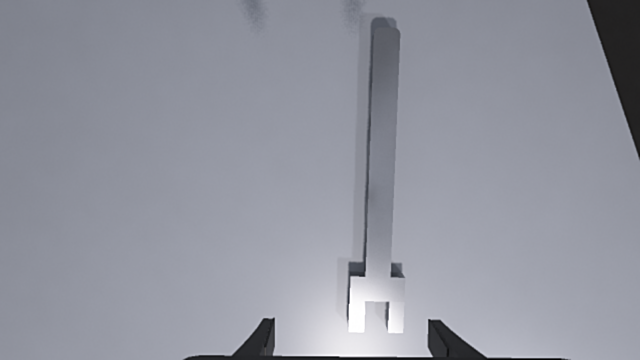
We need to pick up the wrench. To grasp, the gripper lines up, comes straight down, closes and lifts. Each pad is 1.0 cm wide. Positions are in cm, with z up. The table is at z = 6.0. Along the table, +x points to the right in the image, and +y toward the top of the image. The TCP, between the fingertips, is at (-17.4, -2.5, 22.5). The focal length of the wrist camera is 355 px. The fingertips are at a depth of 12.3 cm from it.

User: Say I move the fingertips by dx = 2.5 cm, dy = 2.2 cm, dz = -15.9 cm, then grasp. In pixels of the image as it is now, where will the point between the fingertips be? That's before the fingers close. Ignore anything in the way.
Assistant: (367, 201)

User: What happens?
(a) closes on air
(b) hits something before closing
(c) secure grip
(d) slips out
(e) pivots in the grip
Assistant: c

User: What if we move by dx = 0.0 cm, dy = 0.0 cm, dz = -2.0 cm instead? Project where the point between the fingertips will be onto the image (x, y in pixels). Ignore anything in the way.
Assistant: (347, 307)

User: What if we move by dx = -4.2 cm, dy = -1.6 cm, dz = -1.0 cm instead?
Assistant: (237, 359)

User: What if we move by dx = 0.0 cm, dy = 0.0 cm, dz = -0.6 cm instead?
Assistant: (349, 323)

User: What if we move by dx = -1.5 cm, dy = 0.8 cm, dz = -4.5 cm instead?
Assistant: (311, 266)

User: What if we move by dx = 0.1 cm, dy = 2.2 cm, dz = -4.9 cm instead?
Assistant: (346, 235)

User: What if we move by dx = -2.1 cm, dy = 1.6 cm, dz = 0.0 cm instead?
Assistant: (289, 287)
